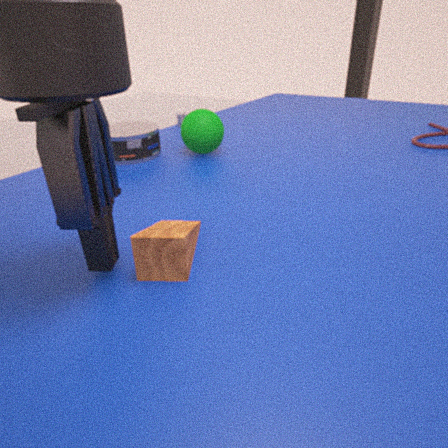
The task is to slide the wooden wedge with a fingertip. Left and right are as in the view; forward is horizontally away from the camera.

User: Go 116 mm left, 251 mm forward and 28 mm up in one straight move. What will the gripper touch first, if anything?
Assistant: Nothing
